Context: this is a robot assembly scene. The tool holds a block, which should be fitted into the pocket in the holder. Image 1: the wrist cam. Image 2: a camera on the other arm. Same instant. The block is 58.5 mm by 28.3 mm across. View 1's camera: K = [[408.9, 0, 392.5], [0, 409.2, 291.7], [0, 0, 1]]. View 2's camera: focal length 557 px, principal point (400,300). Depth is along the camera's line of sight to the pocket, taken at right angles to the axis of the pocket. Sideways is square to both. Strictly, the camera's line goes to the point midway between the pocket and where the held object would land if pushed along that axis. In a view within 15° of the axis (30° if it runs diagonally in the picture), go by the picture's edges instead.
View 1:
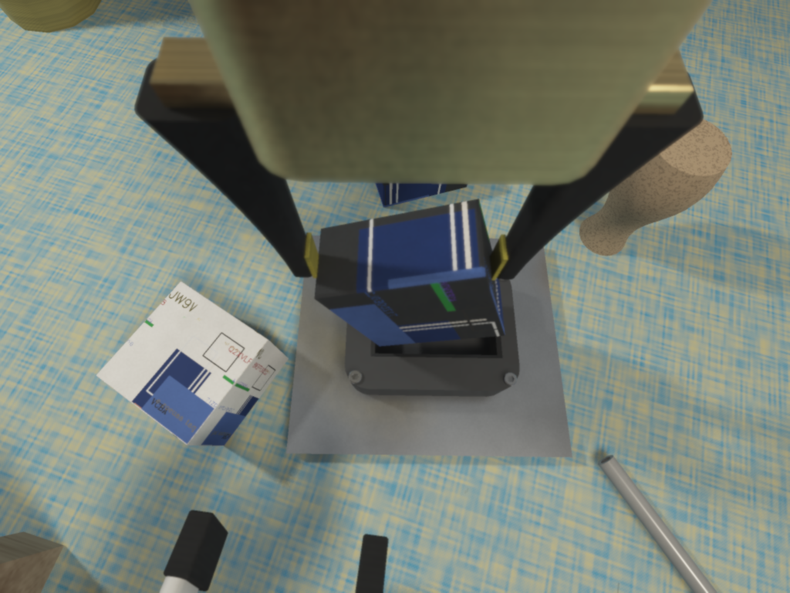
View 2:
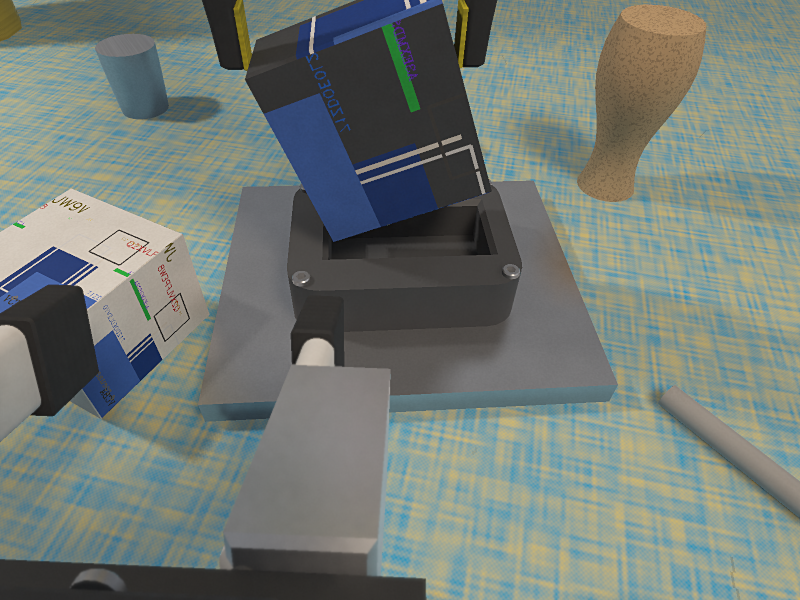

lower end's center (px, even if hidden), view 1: (438,312)
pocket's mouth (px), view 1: (435,323)
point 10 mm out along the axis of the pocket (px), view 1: (438,317)
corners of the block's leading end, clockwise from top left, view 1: (383,294), (497,279), (502,334), (381,344)
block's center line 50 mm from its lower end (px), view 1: (406,267)
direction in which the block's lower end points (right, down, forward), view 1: [0.33, 0.37, 0.87]
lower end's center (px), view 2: (408,196)
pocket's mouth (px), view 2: (407,227)
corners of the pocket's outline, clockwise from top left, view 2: (328,205), (477,201), (491,251), (327,256)
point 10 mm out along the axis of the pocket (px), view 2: (408,206)
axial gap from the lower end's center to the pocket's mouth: 14 mm
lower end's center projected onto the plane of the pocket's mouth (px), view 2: (406,225)
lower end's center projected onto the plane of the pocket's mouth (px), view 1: (435,321)
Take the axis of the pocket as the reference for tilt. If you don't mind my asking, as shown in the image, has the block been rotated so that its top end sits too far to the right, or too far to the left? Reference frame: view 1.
Its top end sits 19° too far to the left.
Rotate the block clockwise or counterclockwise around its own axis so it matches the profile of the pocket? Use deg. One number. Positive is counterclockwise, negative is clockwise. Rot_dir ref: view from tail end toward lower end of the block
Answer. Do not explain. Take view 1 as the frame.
0
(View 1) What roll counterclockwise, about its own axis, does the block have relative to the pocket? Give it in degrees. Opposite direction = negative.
0
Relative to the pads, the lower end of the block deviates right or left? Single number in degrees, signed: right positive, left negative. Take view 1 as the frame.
20
